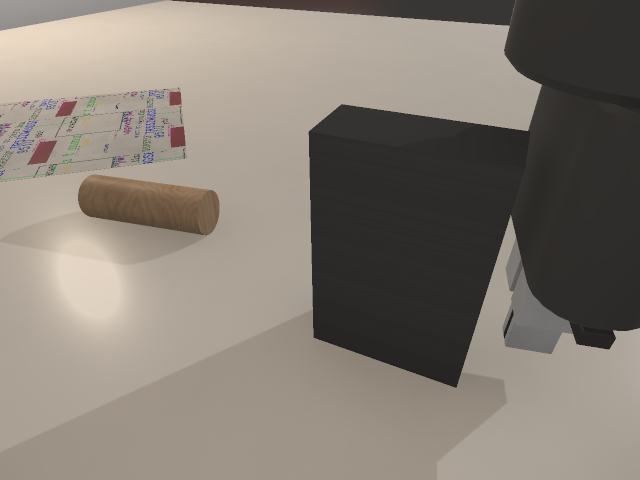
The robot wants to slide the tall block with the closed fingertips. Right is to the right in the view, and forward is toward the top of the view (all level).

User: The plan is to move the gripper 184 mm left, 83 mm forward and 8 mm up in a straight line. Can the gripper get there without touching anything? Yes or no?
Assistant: No
